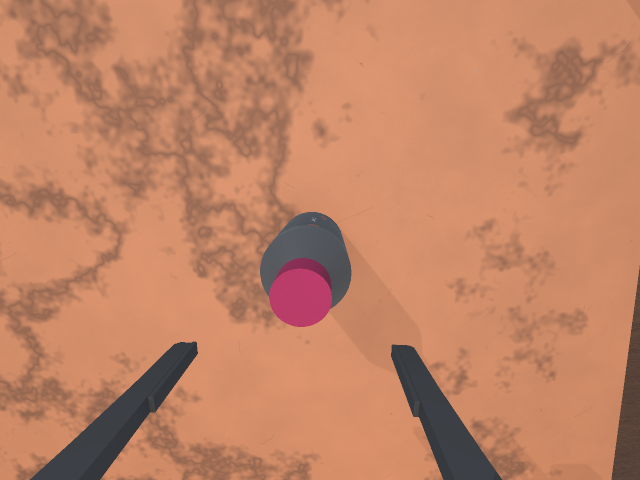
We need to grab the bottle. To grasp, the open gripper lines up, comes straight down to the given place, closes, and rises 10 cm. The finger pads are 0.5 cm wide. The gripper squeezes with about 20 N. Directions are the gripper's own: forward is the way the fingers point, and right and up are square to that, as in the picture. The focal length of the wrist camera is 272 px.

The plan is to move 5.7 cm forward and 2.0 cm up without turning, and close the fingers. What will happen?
It slips out as the fingers close.

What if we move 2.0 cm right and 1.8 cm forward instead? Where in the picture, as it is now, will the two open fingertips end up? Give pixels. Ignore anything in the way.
(267, 320) and (430, 322)

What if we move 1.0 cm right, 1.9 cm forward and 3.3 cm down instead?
(247, 390) and (398, 392)
